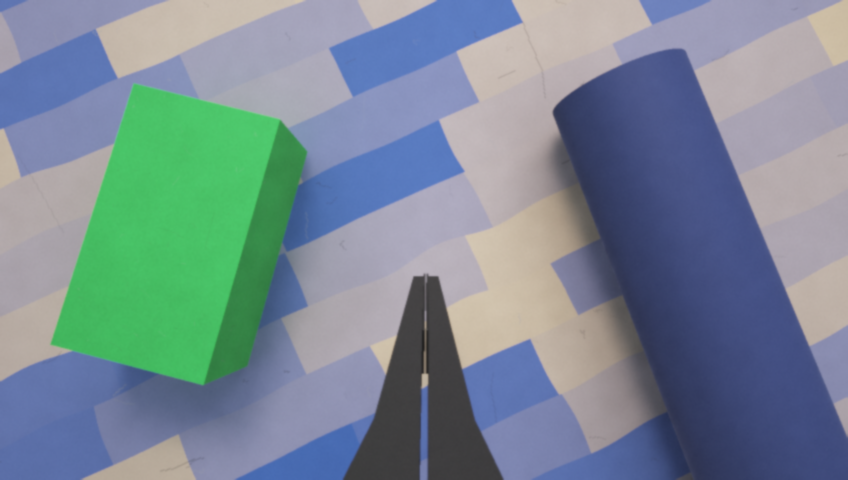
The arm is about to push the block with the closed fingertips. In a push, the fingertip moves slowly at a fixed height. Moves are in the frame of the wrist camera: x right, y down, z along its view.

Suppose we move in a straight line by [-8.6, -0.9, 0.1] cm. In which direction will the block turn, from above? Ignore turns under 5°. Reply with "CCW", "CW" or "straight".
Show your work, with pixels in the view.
The push goes from [425, 292] to [134, 261].
In the view, it goes mostly left.
The center of mass is at [195, 236]. Projected to the push's height, it's at [187, 234].
The push's line passes below the center of mass.
Pushing left, below the center of mass, turns it clockwise.
Answer: CW
